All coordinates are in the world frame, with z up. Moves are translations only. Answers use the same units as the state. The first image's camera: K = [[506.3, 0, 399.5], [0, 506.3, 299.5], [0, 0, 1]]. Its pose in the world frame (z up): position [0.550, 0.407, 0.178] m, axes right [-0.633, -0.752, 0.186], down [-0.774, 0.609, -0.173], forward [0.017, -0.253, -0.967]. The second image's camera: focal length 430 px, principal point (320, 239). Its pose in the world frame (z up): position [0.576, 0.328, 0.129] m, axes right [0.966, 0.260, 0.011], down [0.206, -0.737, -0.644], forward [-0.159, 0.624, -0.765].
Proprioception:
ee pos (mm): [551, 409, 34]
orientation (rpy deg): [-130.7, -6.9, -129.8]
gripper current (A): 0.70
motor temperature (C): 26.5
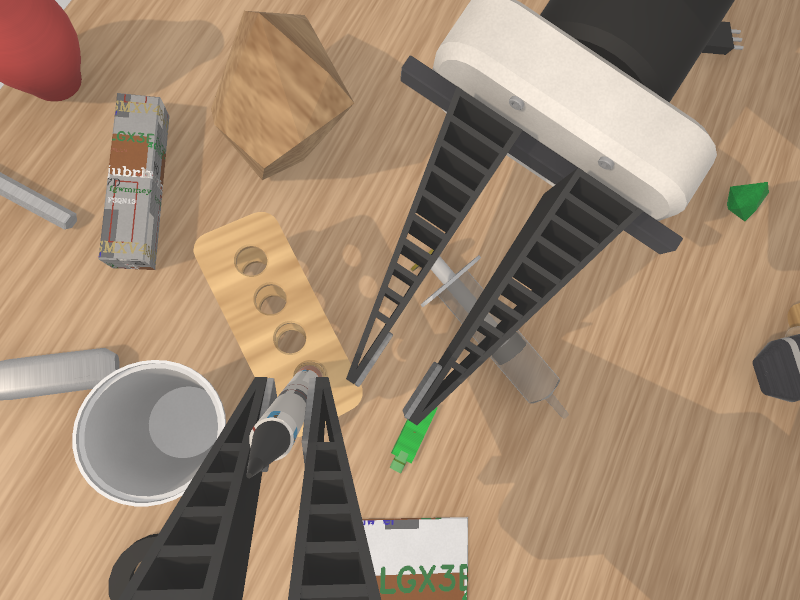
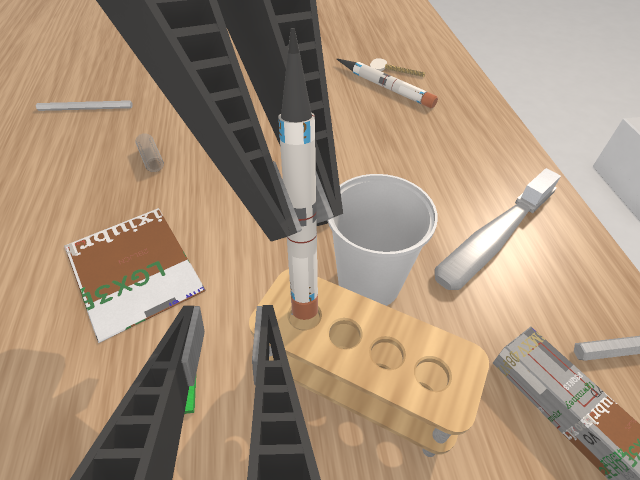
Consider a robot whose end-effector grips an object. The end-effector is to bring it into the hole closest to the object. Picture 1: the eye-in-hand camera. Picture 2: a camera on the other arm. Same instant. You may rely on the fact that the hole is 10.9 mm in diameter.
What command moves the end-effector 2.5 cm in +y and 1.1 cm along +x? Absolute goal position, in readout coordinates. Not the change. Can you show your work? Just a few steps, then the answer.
Now at [551, 409, 34]
Move by [11, 25, 0]
x: 551 + 11 = 562
y: 409 + 25 = 434
z: 34 + 0 = 34
Final answer: [562, 434, 34]
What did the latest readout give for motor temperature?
26.5 C
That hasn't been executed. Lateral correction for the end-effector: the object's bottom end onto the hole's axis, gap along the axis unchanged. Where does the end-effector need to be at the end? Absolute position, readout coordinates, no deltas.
[551, 408, 34]
